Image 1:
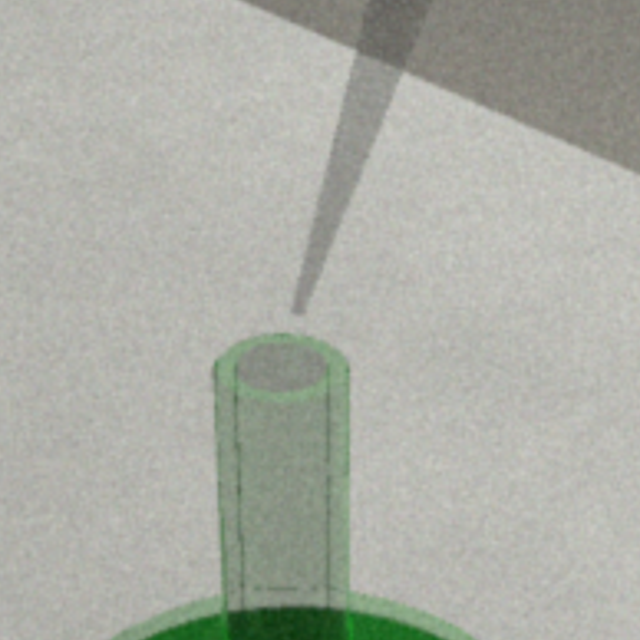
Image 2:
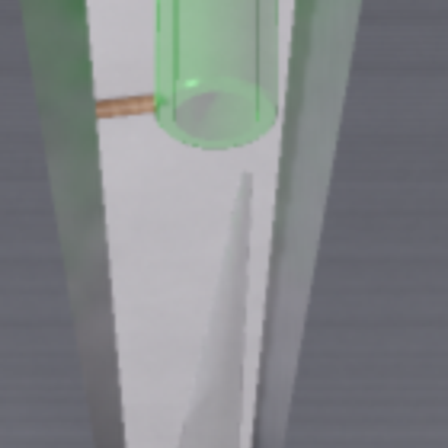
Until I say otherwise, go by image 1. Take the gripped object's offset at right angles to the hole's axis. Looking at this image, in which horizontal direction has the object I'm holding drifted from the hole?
To the right.

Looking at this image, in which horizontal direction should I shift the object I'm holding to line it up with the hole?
To the left.

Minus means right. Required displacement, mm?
1.9 mm

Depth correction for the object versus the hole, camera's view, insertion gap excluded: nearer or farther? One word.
farther

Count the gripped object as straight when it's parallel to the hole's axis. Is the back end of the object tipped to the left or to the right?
right

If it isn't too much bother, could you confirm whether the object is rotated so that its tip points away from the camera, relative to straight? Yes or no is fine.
No

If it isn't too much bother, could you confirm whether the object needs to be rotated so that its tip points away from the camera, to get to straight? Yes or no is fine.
Yes

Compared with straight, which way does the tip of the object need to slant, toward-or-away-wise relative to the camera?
Away from the camera
